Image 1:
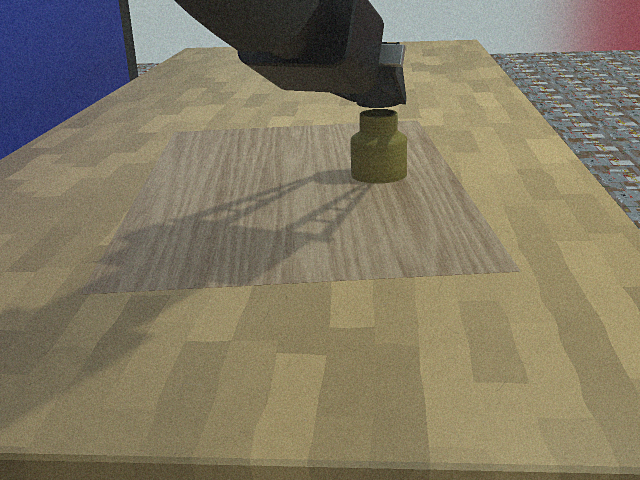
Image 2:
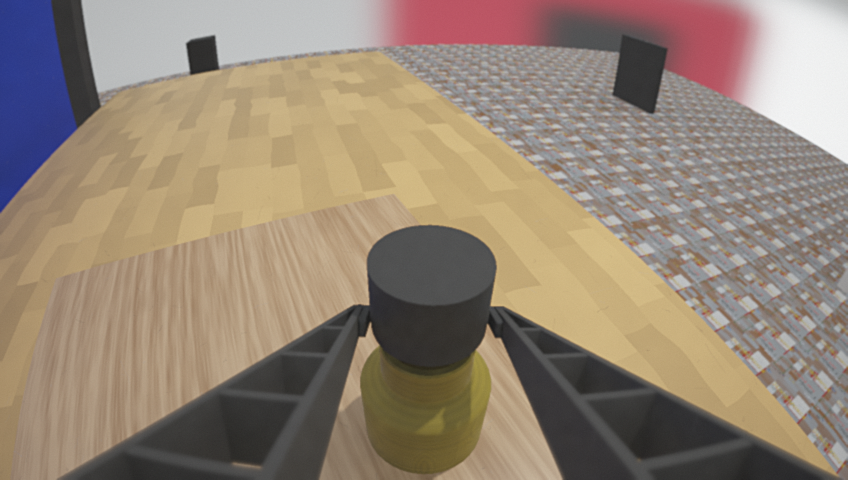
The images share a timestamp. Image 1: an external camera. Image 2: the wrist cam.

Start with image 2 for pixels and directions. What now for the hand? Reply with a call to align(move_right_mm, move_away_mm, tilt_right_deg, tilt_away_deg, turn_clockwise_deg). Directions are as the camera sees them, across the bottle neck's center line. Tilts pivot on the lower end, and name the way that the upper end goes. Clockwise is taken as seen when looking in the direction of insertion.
align(0.0, 0.3, 0, 0, 0)
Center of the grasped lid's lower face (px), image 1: (378, 103)
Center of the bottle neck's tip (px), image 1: (378, 112)
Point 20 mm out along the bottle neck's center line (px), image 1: (378, 89)
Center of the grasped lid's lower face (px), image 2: (428, 321)
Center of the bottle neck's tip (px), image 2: (427, 338)
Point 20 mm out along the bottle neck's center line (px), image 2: (429, 294)
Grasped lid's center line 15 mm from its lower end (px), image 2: (430, 286)
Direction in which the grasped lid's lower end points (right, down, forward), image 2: [-0.03, 0.81, 0.59]
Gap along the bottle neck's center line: 8.5 mm
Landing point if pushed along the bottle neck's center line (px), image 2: (428, 339)
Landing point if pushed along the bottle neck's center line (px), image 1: (378, 113)
